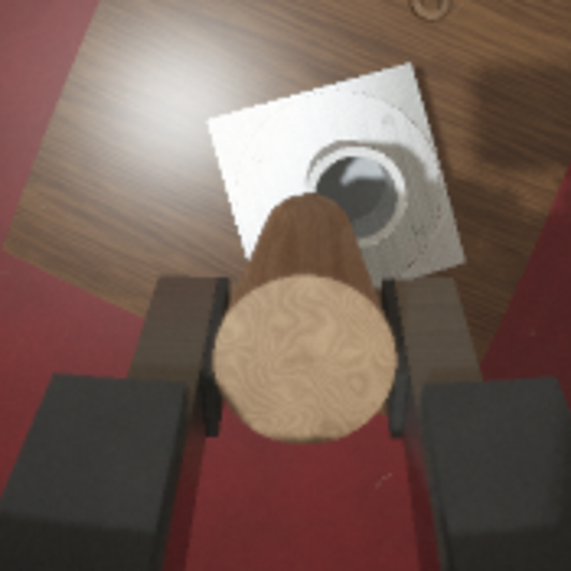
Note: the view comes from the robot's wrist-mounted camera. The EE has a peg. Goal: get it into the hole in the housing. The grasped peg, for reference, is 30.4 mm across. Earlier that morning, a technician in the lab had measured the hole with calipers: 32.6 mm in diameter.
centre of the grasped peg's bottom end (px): [307, 238]
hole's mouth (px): [355, 197]
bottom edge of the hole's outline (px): [355, 239]
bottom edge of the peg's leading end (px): [307, 283]
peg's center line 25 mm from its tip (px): [306, 252]
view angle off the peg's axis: 10°

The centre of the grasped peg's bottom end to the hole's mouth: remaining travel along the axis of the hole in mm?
Hard to tell when looking along the axis: roughly 37 to 67 mm. A look from the side would help.
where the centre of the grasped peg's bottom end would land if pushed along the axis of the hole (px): [307, 219]

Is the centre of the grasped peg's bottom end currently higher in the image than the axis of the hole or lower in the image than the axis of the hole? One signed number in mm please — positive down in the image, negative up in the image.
8.5
